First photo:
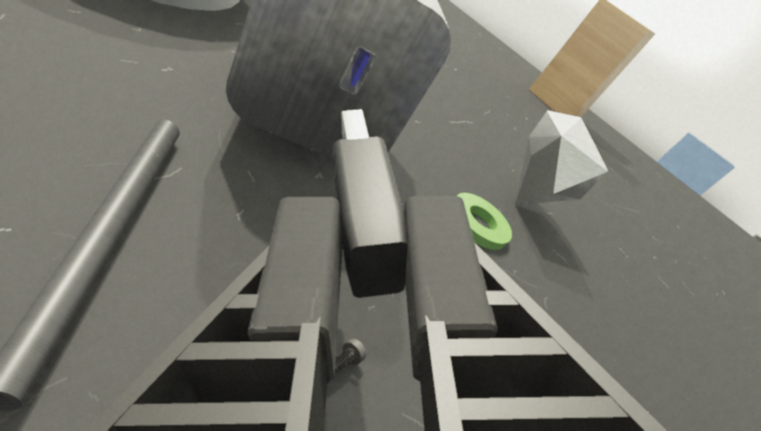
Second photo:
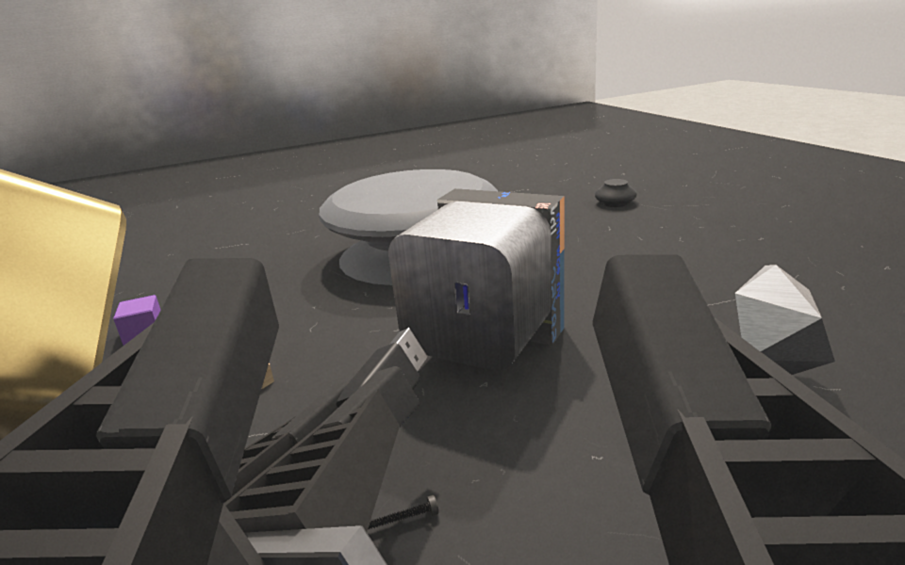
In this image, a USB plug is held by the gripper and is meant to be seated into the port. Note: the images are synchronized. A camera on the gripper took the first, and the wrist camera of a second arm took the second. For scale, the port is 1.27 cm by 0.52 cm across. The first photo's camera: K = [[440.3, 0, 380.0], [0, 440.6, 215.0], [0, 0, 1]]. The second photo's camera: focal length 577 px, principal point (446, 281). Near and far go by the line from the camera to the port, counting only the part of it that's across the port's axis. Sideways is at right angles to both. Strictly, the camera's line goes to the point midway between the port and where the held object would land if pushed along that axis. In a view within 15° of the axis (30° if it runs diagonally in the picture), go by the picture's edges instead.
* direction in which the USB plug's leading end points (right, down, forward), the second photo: [0.34, -0.42, 0.84]

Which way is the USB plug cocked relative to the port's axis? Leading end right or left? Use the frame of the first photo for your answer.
left

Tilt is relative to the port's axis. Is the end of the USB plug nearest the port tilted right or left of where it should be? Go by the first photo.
left

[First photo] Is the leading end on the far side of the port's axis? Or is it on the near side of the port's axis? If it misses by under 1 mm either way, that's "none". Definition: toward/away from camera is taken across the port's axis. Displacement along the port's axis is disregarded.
none
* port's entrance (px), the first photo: (357, 71)
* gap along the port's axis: 35 mm

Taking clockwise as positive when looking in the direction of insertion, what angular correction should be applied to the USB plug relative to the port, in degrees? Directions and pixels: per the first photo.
27°

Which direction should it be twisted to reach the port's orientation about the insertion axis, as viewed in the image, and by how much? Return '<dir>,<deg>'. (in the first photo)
clockwise,27
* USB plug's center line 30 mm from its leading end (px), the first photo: (371, 231)
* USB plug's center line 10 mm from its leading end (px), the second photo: (401, 360)
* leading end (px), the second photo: (413, 344)

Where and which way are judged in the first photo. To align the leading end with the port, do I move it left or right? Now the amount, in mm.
0 mm
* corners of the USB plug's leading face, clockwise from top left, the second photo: (398, 331), (409, 327), (428, 357), (417, 360)
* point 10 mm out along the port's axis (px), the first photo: (356, 86)

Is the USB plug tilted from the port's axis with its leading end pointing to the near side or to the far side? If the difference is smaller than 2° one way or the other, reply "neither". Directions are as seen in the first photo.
near side

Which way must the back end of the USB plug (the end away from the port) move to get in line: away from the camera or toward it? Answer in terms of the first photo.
Toward it
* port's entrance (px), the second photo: (462, 298)
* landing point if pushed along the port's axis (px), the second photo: (461, 298)
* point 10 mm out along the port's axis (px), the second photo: (449, 310)
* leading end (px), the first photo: (352, 134)
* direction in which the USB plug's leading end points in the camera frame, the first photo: [-0.15, -0.69, 0.71]
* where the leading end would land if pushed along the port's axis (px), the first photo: (356, 70)
